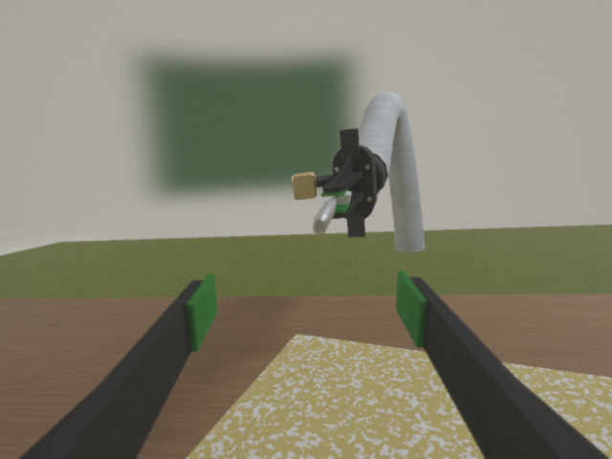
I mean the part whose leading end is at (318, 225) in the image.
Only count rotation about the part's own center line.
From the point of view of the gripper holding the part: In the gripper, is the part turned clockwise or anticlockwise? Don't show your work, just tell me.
Anticlockwise

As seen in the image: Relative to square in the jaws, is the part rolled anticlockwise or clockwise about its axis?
Clockwise
